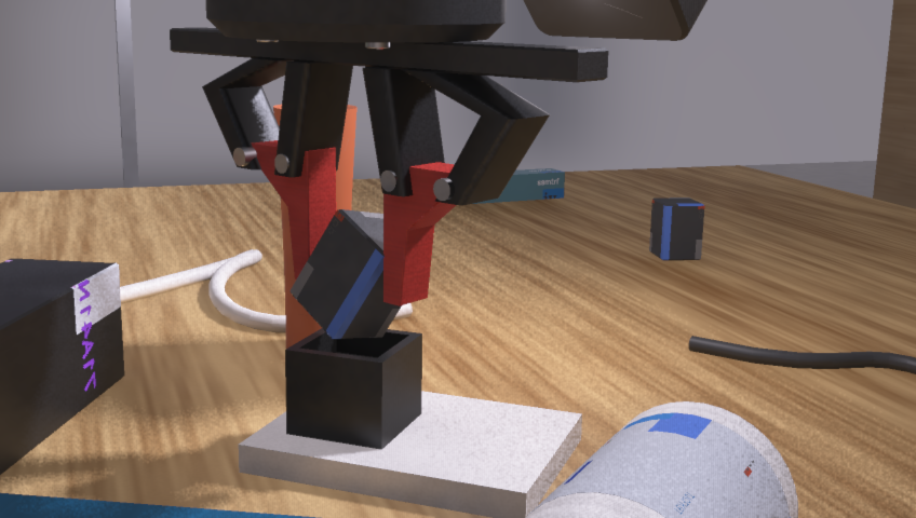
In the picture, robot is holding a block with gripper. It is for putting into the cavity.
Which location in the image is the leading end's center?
(335, 316)
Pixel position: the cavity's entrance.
(355, 341)
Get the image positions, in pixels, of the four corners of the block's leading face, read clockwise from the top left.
(292, 294), (338, 295), (377, 337), (332, 339)
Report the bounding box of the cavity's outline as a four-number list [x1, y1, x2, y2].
[298, 325, 409, 358]
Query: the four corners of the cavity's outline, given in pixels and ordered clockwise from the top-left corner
(298, 348), (336, 325), (409, 334), (376, 358)
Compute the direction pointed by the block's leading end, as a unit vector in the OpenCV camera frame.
[-0.51, 0.80, 0.33]
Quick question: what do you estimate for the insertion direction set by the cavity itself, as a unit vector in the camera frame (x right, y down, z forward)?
[-0.02, 0.97, 0.23]
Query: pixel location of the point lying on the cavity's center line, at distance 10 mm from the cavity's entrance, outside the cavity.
(355, 301)
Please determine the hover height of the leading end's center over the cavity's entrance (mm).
6.6 mm
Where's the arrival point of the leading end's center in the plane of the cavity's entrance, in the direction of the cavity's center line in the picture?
(335, 343)
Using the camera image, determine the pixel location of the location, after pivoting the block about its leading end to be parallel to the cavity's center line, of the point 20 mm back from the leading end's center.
(334, 234)
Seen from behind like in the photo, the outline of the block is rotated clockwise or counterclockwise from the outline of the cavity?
clockwise
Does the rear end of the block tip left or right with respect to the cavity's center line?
Right
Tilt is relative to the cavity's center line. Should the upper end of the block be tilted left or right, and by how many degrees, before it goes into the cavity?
Left, 28.4 degrees
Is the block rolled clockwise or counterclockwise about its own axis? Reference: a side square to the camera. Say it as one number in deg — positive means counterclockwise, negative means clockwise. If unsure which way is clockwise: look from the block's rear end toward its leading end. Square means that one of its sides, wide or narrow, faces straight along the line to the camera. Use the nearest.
-34.9
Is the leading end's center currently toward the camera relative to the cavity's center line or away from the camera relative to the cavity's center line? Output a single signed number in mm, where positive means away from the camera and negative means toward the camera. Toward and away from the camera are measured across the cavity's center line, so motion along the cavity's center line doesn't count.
-1.1
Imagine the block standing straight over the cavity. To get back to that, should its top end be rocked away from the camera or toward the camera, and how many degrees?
Away from the camera, 12.4 degrees.
